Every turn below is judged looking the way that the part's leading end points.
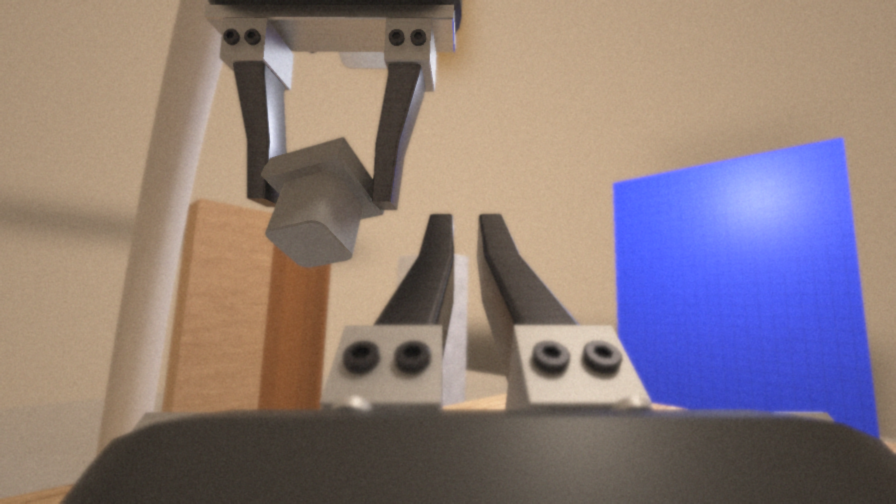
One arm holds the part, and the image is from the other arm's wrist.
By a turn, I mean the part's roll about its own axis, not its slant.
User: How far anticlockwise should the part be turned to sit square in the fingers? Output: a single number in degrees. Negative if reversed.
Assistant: +19
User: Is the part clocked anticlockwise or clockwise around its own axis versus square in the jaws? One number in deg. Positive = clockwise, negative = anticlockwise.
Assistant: +19
